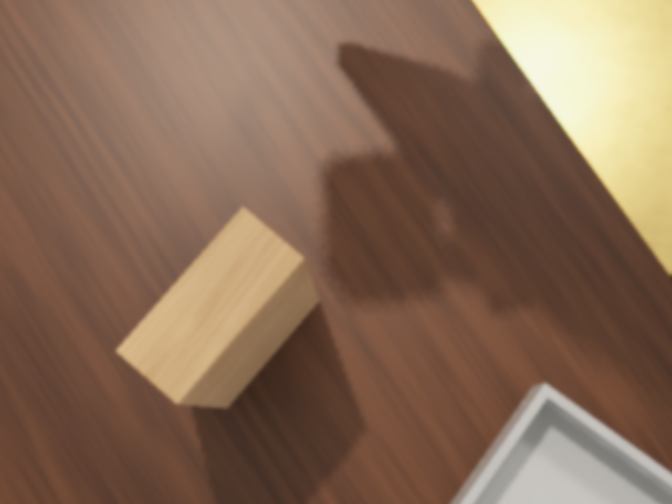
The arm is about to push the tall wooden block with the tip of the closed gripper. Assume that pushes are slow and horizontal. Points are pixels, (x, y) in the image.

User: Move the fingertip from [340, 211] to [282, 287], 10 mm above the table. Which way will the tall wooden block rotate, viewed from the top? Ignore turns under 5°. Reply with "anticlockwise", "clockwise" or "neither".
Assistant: neither
